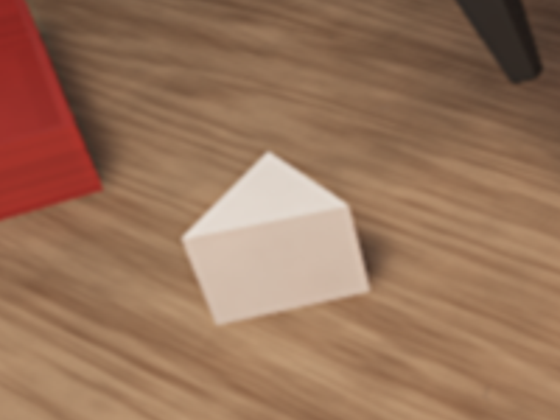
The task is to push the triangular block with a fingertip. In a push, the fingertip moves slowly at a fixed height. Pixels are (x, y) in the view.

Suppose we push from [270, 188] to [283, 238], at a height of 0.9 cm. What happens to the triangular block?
It slides, and turns clockwise by about 15° (seen from above).
